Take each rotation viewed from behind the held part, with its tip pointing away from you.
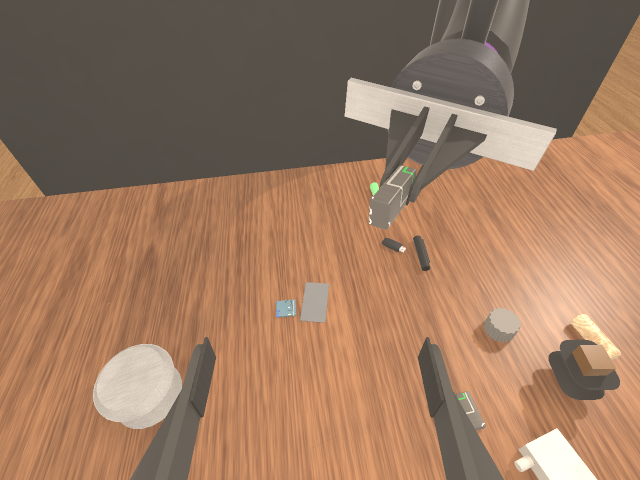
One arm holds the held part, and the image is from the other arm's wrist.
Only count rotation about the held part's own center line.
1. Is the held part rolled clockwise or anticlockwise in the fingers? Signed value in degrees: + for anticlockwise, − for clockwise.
-8
